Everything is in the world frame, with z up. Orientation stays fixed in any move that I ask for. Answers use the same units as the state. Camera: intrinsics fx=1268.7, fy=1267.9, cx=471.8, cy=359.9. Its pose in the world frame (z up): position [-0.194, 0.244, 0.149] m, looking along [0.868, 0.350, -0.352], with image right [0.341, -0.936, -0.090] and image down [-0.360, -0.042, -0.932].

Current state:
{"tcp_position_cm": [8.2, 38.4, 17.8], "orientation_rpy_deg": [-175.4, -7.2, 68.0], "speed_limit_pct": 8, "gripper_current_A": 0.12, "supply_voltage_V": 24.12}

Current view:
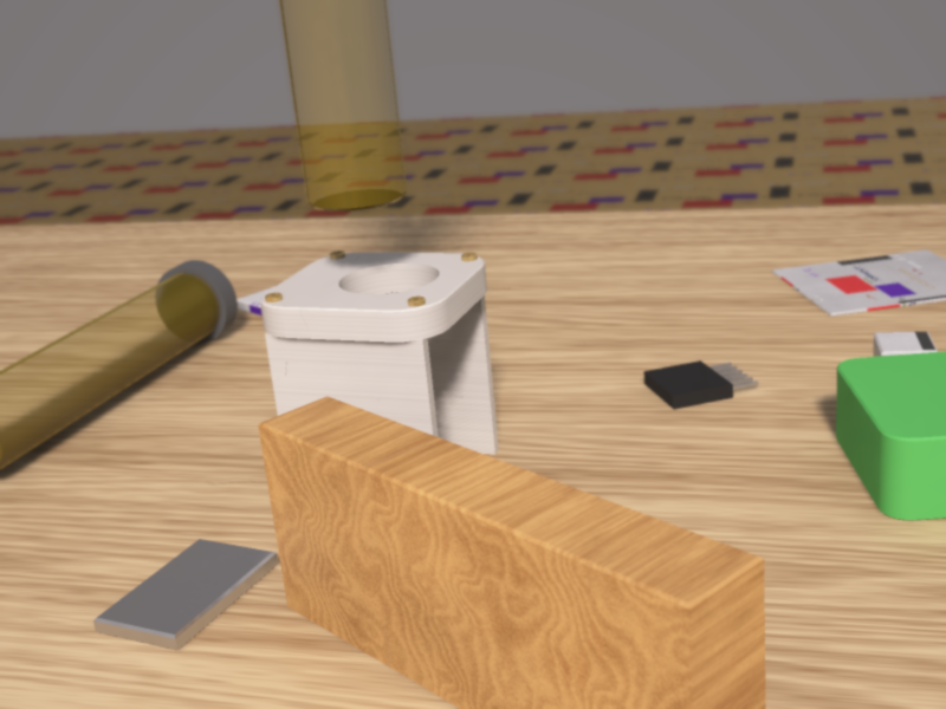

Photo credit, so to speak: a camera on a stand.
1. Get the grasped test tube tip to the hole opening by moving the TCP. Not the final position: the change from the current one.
[0.6, -0.3, -2.2]
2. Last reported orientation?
[-175.4, -7.2, 68.0]
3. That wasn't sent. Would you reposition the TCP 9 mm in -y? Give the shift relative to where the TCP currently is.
[0.0, -0.9, 0.0]
